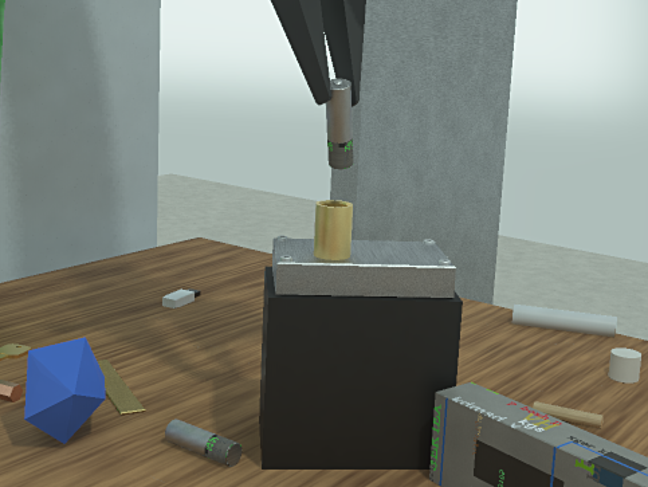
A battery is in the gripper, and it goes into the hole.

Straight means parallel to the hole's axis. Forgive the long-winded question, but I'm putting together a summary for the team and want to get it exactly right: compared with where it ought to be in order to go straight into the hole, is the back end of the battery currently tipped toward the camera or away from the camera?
Toward
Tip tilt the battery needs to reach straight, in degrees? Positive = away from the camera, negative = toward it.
-20°
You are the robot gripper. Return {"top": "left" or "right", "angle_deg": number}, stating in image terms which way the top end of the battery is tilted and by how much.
{"top": "left", "angle_deg": 5}
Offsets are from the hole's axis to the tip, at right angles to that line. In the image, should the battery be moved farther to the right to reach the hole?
No
